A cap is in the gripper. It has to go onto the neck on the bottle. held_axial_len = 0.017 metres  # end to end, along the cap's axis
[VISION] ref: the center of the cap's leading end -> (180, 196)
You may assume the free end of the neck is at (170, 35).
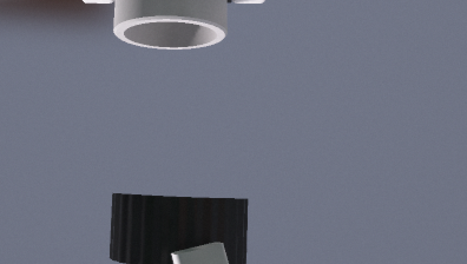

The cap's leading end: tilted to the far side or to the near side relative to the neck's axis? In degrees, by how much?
1° to the far side
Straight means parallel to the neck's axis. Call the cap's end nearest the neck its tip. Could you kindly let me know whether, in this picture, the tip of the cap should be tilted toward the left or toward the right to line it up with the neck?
The tip should be tilted toward the left.
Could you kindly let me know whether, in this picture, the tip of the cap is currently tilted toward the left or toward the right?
The tip is tilted toward the right.
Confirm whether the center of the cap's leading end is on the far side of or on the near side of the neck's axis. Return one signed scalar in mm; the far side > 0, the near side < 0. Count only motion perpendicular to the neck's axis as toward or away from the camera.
12
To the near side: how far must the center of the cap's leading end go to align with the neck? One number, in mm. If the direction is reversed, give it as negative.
12
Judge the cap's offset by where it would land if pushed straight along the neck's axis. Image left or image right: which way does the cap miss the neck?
Image right
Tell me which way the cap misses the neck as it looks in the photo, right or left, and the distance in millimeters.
Right, 3 millimeters
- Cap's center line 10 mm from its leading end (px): (178, 235)
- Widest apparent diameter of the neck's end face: 109 px
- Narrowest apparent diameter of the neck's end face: 30 px
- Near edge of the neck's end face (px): (170, 19)
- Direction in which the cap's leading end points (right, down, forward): [0.03, -0.93, 0.36]
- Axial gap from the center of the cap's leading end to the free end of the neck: 39 mm
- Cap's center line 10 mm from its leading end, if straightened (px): (180, 235)
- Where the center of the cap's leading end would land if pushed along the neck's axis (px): (181, 48)
